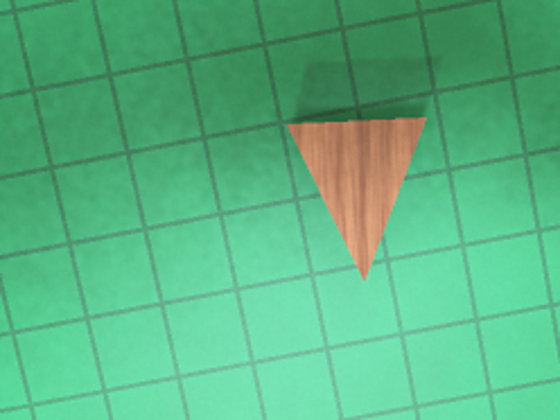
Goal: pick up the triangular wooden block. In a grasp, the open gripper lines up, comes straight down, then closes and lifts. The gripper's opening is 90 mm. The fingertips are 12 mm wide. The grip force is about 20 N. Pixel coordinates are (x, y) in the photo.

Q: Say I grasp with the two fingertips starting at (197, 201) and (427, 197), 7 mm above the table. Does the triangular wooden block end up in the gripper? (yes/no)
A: yes
